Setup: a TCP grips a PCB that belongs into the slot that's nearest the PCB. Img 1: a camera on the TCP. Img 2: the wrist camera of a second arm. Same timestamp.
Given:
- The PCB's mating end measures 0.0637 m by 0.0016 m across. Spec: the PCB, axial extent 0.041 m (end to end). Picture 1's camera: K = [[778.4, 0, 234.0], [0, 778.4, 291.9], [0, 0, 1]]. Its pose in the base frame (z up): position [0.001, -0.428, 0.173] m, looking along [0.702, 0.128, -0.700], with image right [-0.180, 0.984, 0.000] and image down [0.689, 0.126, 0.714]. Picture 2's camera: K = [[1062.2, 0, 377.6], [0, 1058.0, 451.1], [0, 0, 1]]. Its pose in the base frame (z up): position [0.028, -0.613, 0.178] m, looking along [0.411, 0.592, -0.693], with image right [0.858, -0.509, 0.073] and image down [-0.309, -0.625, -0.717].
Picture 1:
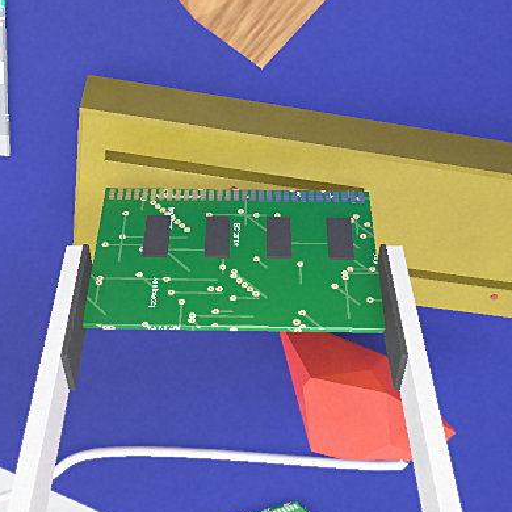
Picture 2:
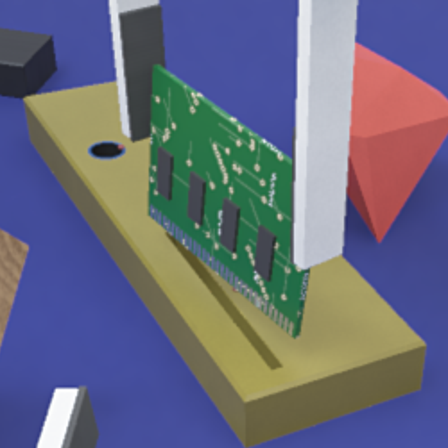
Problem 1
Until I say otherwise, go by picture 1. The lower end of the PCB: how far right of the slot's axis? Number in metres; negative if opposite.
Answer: 0.0000
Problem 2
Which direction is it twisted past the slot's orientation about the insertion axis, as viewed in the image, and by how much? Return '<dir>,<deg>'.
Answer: counterclockwise,10.4
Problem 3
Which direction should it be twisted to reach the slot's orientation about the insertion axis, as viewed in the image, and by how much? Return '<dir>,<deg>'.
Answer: clockwise,10.4
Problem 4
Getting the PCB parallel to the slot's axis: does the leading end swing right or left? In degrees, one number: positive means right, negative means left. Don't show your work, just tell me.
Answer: -1.2
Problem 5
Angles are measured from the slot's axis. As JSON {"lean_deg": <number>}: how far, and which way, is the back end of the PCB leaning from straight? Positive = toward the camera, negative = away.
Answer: {"lean_deg": -6.6}
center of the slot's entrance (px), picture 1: (236, 175)
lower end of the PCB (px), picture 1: (237, 191)
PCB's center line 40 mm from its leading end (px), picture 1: (233, 325)
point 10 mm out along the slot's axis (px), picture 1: (237, 200)
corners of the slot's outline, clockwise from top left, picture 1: (105, 150), (364, 189), (361, 198), (105, 160)
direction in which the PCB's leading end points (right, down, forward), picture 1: [0.02, -0.79, 0.61]
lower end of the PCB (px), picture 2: (219, 273)
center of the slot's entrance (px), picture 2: (219, 294)
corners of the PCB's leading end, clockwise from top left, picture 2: (149, 217), (154, 216), (296, 335), (291, 337)
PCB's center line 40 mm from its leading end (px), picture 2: (232, 122)
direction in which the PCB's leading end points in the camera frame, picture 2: [-0.17, 0.75, 0.64]
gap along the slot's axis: 0.0065 m
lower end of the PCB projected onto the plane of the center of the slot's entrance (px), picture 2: (219, 294)
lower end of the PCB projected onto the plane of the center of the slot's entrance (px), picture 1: (236, 175)
